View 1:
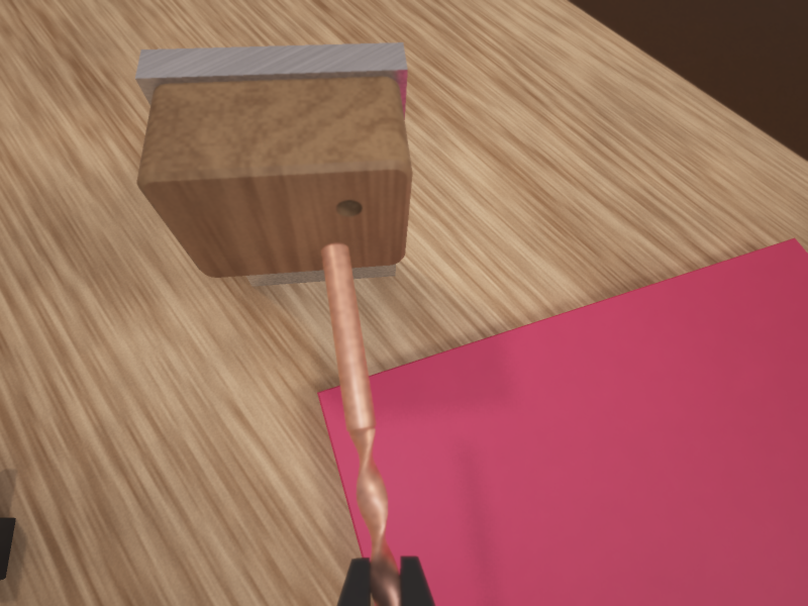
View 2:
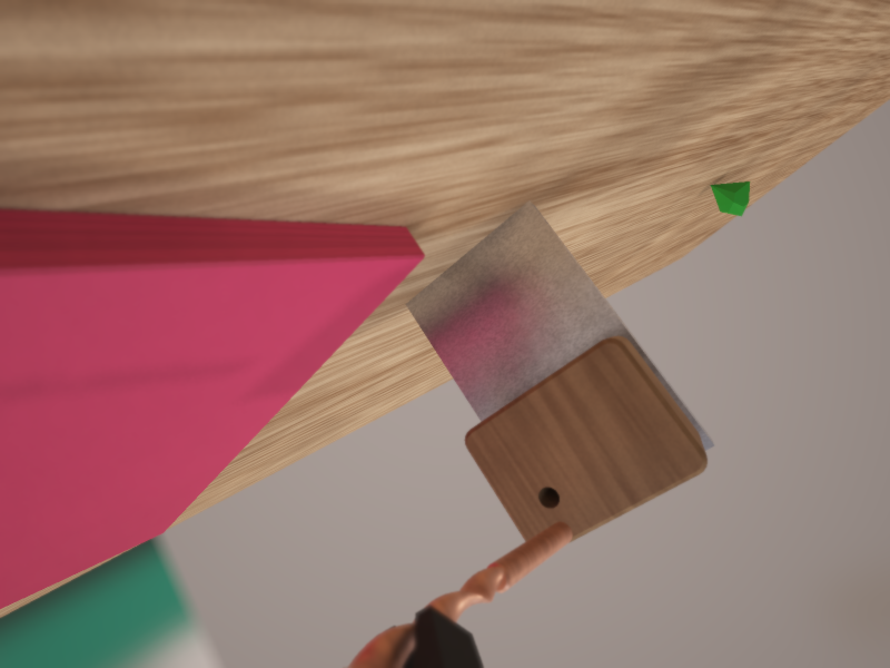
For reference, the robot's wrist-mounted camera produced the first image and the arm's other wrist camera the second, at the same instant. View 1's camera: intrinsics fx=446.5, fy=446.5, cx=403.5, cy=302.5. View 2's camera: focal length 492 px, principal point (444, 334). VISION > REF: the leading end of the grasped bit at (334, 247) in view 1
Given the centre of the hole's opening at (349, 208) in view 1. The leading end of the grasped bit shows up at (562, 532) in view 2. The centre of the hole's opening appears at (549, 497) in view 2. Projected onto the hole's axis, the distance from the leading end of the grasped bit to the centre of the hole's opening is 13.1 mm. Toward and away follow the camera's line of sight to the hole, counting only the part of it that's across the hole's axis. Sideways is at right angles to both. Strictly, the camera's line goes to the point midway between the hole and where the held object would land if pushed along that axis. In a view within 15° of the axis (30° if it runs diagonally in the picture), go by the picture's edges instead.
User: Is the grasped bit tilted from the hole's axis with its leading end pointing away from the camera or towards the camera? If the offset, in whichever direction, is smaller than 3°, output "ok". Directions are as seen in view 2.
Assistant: ok
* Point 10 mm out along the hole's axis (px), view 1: (351, 249)
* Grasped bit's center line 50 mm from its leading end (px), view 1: (378, 539)
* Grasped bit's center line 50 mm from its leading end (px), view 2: (443, 615)
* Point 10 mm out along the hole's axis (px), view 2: (540, 511)
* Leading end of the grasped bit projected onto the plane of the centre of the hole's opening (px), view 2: (571, 512)
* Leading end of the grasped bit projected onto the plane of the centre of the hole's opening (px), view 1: (331, 191)
